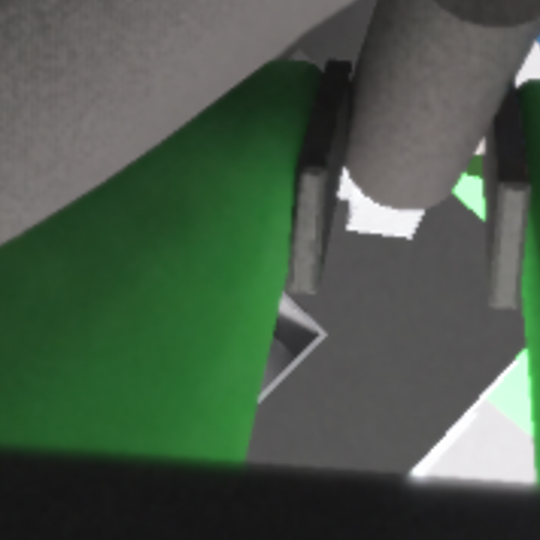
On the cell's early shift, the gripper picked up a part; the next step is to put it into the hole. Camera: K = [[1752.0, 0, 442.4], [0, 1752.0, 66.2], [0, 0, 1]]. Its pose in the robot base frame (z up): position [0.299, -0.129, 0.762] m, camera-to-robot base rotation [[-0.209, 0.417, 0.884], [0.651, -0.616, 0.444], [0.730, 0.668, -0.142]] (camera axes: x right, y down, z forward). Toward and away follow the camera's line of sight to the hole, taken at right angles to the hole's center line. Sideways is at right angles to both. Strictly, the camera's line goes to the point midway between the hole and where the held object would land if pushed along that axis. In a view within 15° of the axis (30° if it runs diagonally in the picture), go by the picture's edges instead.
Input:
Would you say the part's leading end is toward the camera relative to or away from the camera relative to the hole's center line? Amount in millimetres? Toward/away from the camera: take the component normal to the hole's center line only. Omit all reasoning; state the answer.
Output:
Away, 5.4 mm

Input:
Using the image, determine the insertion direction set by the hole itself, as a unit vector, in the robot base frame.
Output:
[1.00, 0.00, 0.00]

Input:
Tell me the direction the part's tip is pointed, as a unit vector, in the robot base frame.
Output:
[1.00, 0.04, 0.01]

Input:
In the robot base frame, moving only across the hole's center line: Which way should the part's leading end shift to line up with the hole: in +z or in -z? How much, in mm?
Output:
-z, 1.8 mm

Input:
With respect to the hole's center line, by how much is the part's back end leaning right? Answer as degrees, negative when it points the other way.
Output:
-1

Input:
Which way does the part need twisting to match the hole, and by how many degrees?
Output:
Clockwise, 38°

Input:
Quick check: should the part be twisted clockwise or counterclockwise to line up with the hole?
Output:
clockwise

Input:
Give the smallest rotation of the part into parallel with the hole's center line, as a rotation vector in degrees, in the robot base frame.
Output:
[0, 1, -2]

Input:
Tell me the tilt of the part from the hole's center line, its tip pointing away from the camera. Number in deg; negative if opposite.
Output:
+2

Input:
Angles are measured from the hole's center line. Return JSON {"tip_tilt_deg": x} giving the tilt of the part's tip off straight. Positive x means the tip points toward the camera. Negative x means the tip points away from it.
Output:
{"tip_tilt_deg": -2}
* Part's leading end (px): [382, 181]
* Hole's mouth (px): [268, 347]
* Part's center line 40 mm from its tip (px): [453, 17]
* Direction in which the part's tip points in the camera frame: [-0.18, 0.40, 0.90]
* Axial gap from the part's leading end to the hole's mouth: 50.9 mm
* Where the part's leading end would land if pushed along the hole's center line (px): [312, 322]
